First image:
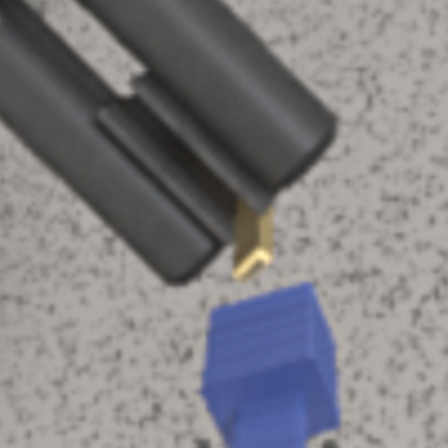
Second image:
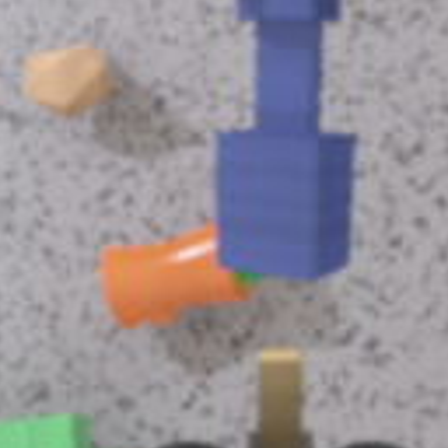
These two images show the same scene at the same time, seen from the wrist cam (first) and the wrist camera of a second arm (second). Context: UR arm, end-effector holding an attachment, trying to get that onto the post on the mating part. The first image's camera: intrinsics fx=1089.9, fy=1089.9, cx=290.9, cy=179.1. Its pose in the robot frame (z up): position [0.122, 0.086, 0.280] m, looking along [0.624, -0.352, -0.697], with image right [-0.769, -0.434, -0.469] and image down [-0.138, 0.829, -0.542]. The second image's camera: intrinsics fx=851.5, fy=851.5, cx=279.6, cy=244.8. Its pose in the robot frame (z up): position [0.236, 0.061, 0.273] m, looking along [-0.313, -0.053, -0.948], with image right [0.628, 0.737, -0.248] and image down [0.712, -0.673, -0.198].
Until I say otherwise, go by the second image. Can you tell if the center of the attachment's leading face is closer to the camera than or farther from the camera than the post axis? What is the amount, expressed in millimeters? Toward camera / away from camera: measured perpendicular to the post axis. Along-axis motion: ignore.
farther, 4 mm
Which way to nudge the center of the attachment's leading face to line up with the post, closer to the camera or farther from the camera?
closer
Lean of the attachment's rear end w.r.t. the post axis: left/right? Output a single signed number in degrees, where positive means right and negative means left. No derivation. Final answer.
1
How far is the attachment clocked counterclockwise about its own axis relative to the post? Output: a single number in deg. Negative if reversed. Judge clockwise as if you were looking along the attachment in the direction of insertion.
-28
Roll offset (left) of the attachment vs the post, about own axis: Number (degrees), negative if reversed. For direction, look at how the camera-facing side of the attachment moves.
28
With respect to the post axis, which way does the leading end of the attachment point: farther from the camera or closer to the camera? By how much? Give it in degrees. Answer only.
0 degrees
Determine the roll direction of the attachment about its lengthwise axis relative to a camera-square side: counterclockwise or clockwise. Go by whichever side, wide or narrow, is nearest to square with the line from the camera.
clockwise
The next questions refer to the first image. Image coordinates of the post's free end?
x=252, y=269
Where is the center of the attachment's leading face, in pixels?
x=273, y=327
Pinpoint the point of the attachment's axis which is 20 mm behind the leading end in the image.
x=270, y=432
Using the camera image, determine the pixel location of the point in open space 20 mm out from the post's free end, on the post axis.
x=249, y=357
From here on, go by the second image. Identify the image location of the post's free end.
x=280, y=350
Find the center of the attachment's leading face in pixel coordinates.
x=283, y=266
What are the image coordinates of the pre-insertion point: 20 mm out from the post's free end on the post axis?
x=280, y=180
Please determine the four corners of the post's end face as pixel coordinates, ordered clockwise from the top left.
x=262, y=348, x=297, y=348, x=297, y=351, x=262, y=351
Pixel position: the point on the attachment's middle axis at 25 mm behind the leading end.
x=288, y=52
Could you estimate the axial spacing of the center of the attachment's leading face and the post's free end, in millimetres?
9 mm
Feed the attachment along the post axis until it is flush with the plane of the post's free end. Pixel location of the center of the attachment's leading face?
x=283, y=339
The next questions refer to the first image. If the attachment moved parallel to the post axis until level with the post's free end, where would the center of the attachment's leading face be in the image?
x=273, y=289
